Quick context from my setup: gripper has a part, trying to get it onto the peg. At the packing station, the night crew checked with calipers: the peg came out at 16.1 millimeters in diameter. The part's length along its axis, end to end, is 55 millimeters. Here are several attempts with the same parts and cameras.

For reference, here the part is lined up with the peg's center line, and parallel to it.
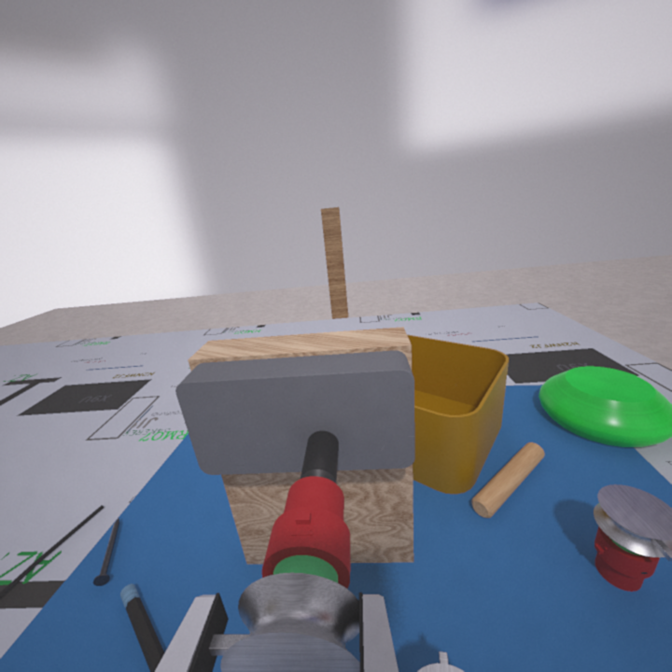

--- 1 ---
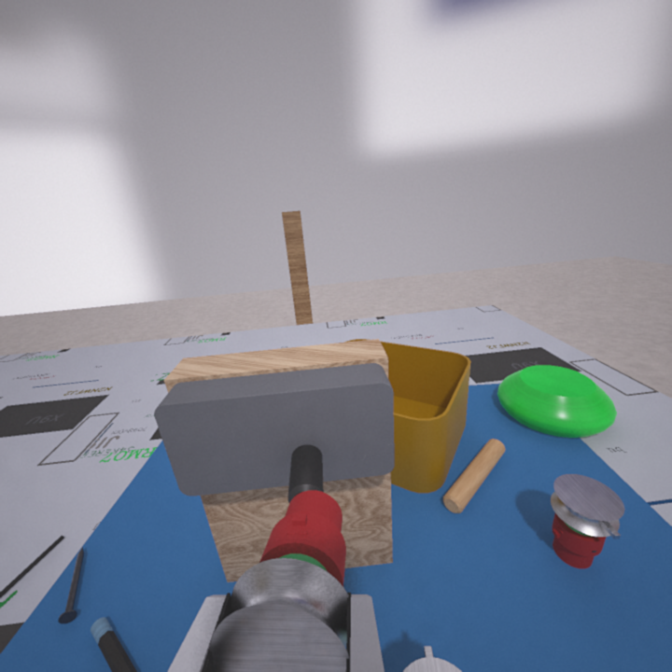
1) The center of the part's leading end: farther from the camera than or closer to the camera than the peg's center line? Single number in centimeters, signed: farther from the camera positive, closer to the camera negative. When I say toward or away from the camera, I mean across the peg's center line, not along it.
0.0
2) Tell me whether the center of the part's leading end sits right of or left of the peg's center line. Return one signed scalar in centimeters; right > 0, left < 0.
0.4
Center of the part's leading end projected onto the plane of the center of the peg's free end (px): (314,501)

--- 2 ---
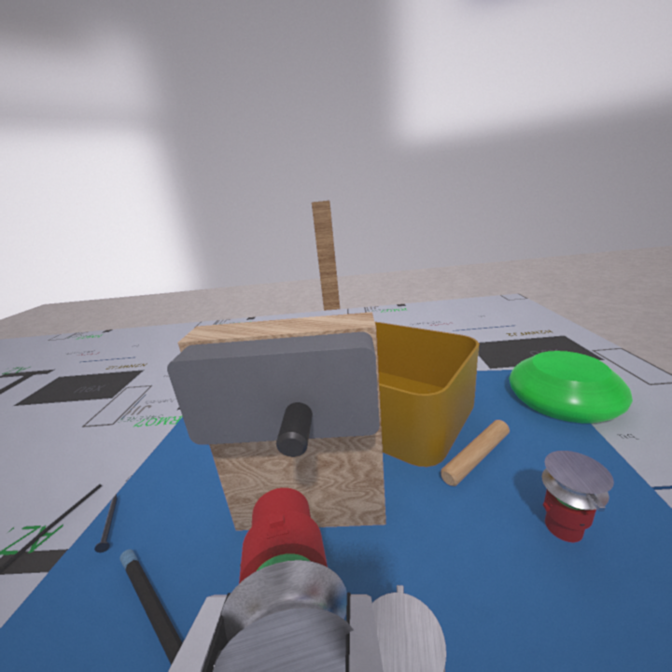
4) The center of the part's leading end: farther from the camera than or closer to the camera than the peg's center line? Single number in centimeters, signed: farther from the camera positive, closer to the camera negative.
0.6
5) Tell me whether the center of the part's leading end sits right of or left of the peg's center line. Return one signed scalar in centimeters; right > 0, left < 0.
0.2
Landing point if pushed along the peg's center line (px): (292,457)

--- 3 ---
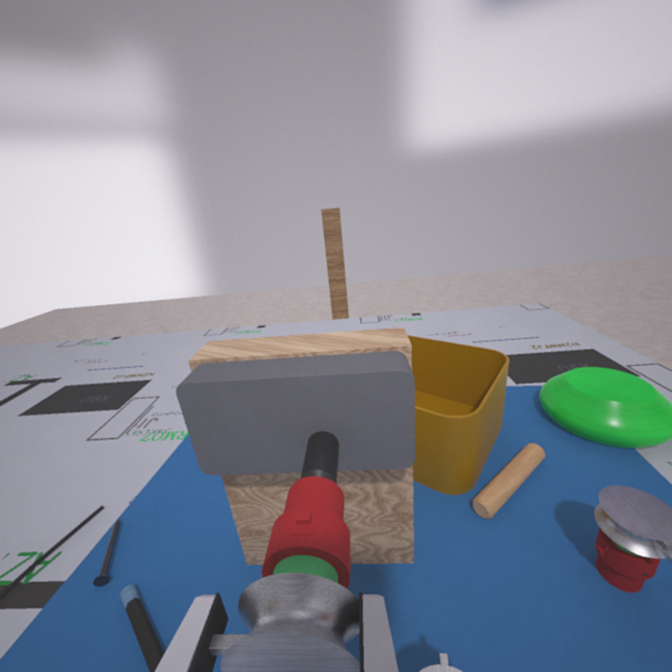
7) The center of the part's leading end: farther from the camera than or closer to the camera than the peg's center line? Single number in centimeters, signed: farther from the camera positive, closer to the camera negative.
0.0
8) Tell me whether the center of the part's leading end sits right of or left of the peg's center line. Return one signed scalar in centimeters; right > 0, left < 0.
0.0
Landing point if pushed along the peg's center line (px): (317,487)

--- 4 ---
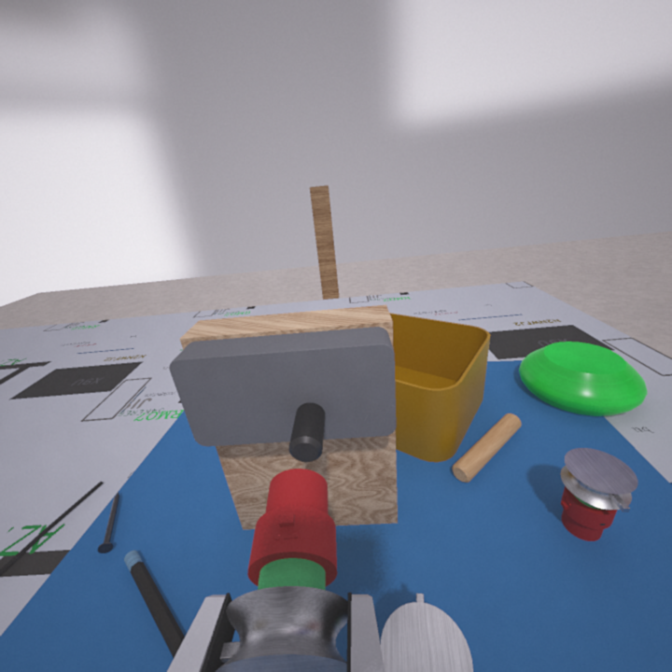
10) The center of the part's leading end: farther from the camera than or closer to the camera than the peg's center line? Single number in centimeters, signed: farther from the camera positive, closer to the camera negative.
-0.2
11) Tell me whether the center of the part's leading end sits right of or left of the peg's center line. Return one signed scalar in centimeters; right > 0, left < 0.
-0.1
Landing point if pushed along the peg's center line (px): (304,448)

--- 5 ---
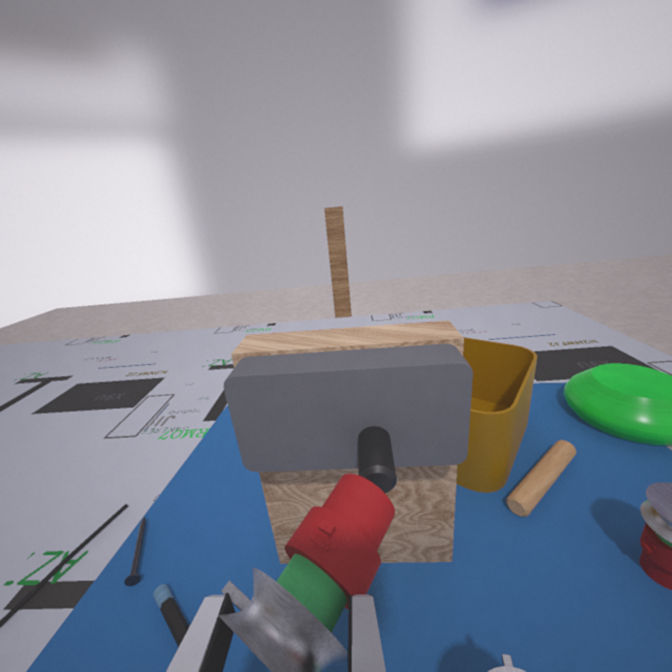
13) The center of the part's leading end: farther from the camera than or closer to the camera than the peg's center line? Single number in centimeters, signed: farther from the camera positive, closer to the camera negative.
-0.5
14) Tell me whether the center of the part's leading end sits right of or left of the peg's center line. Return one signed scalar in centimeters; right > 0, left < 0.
-0.4
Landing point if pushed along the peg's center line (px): (366,474)

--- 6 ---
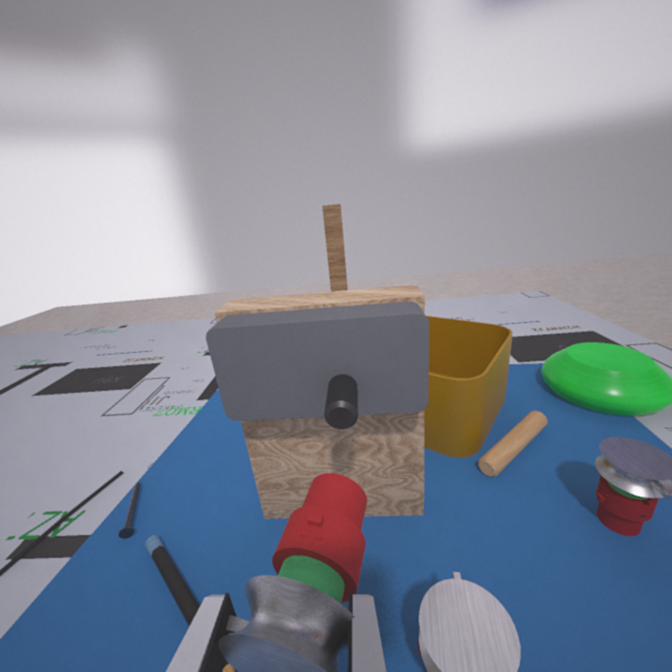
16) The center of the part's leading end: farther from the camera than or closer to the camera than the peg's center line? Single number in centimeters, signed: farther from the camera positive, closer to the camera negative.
1.6
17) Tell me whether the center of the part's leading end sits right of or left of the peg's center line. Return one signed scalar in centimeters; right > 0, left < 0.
0.1
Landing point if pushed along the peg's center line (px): (341,446)
